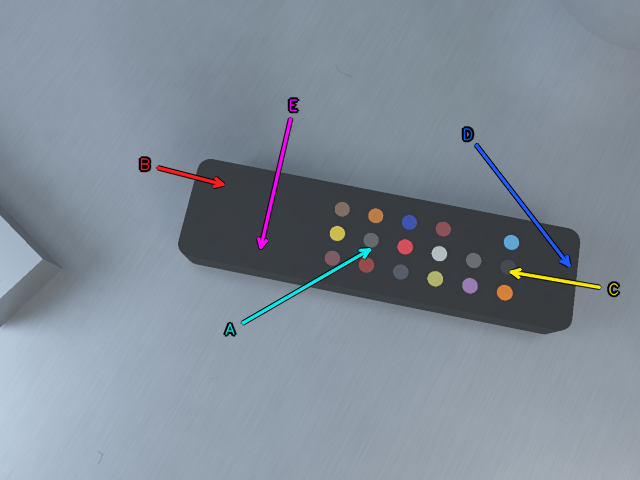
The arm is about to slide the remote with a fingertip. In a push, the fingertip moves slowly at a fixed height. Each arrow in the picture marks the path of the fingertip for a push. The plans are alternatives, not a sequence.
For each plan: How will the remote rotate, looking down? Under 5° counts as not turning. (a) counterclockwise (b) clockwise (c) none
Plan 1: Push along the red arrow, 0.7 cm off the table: c
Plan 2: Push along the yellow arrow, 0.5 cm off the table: c
